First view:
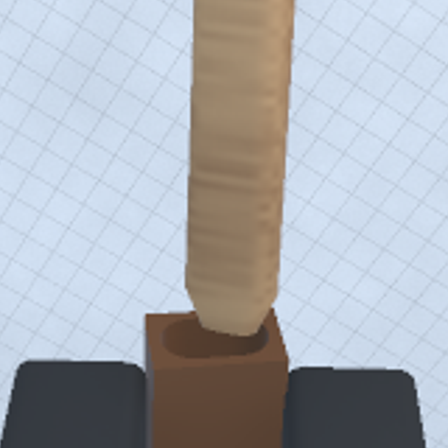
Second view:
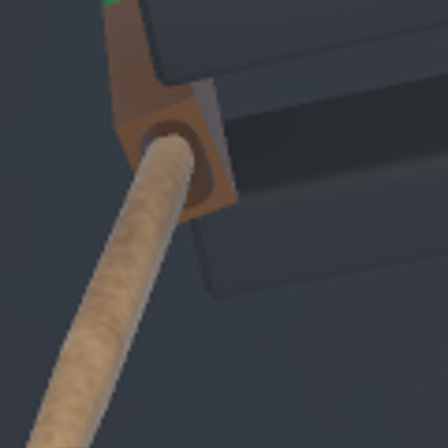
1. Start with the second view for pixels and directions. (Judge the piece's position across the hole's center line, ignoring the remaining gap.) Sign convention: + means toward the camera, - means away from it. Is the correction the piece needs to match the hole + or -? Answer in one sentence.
The correction is -.
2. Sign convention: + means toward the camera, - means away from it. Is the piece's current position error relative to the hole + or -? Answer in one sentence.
The error is +.
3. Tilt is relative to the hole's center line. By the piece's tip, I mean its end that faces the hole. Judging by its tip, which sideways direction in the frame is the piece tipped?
Right
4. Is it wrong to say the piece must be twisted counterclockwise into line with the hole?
No
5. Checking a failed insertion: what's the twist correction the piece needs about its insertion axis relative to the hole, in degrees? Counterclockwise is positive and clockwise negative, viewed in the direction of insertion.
32°
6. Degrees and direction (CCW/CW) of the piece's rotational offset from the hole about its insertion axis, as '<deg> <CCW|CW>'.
32 CW
